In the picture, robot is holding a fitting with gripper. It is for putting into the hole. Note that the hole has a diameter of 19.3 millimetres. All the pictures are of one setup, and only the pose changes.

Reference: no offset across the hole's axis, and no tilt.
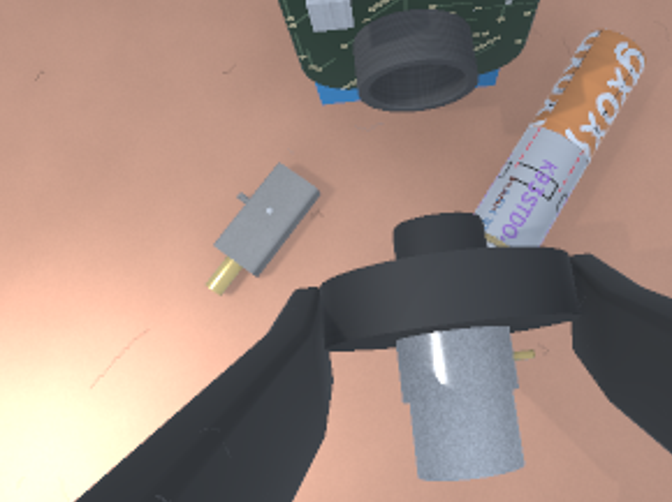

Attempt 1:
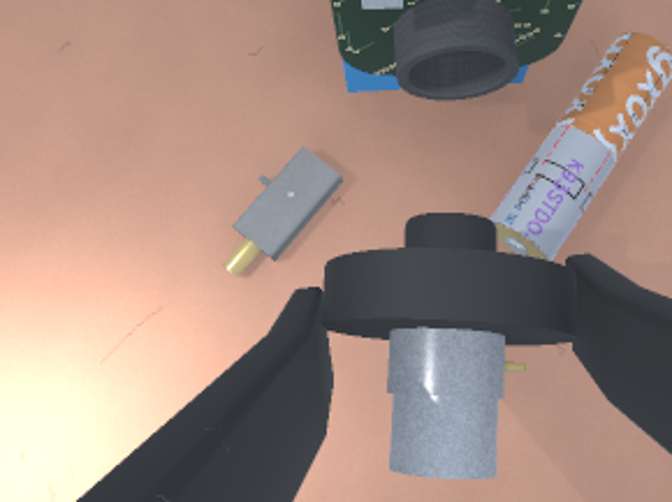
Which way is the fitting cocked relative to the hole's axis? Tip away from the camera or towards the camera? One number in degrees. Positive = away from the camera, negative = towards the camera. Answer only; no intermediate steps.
1
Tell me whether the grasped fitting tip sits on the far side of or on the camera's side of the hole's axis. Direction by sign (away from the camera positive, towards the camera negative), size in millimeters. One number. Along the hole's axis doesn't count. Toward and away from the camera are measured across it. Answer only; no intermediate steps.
1.7

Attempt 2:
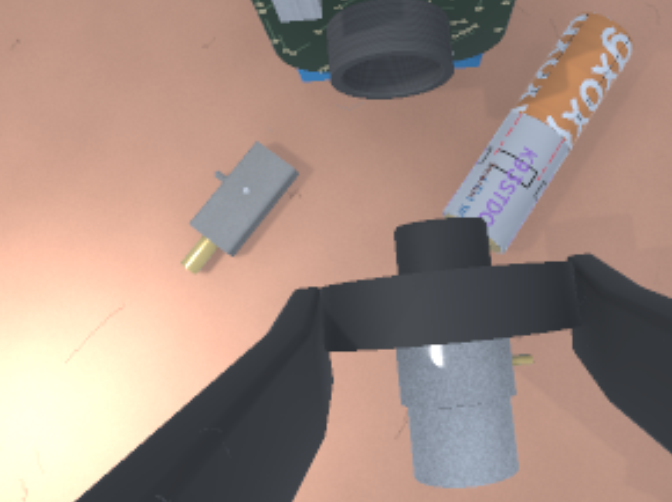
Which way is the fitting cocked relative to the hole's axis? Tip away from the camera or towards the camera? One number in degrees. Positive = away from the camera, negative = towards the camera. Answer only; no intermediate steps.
-3

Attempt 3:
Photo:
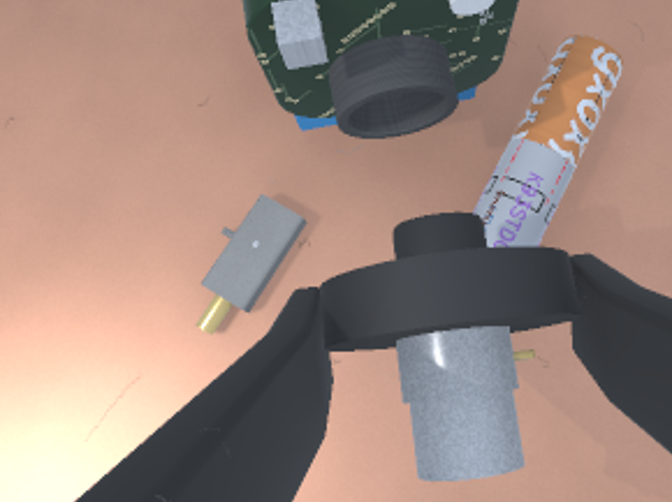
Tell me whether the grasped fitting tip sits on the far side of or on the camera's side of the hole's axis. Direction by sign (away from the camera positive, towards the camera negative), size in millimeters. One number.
0.7

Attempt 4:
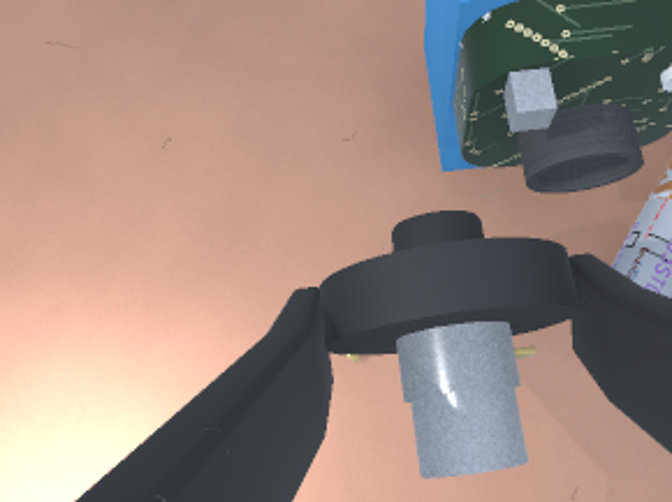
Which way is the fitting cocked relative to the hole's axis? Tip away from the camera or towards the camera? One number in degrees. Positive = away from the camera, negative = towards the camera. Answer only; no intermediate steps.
1
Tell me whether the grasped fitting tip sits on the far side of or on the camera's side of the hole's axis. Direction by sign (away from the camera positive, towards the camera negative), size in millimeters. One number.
-15.2

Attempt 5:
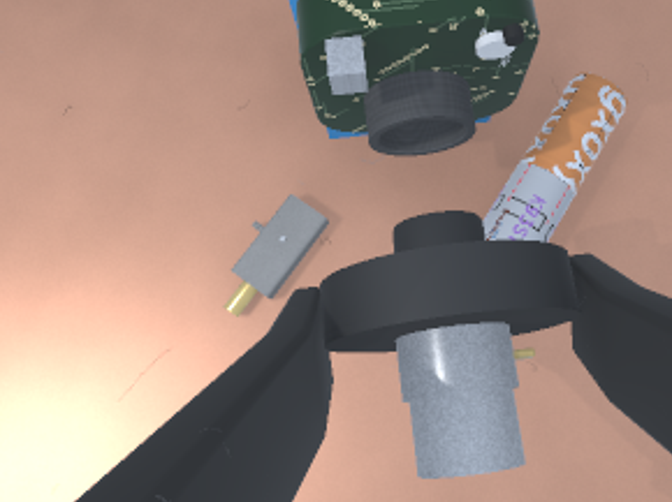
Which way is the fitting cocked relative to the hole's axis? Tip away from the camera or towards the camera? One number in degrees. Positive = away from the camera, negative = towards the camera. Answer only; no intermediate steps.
3
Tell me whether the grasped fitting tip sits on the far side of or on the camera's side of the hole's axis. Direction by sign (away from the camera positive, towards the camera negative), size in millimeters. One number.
-17.7

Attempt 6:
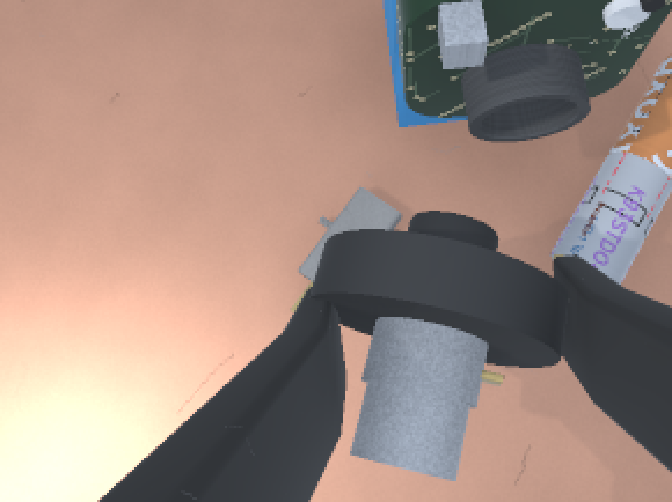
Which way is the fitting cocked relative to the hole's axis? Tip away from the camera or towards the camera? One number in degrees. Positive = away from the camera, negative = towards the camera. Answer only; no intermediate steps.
9
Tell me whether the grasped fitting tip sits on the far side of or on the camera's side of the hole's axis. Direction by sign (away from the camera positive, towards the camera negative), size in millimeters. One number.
-3.0

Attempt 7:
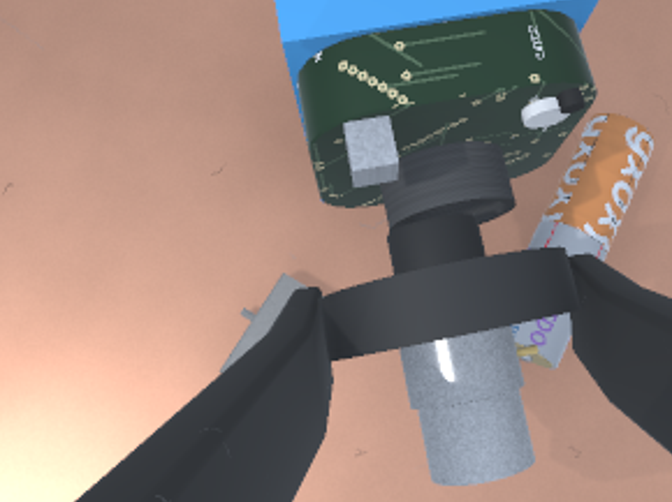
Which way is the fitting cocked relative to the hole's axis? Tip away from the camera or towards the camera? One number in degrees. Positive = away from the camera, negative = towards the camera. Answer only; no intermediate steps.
-4
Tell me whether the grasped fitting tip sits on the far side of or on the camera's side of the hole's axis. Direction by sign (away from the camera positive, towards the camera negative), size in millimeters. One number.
-1.6
